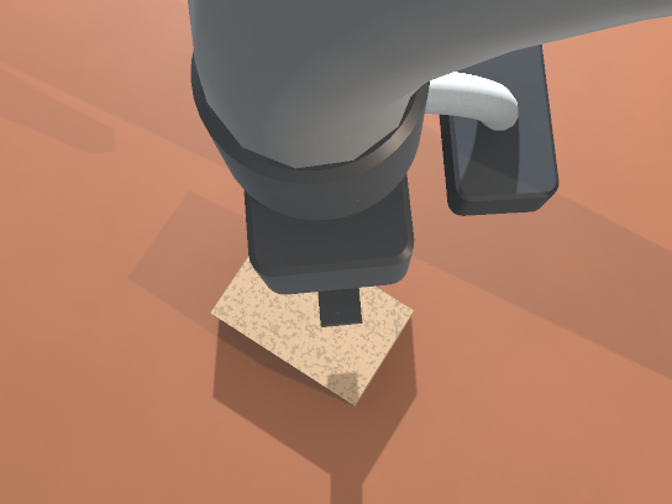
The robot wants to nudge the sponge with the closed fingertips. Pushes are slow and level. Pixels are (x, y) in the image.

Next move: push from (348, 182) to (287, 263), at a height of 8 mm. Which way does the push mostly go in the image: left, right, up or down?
down

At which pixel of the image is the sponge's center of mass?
(313, 314)

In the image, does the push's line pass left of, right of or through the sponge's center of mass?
Left of it

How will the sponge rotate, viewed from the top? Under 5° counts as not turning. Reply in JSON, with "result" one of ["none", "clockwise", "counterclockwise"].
{"result": "counterclockwise"}
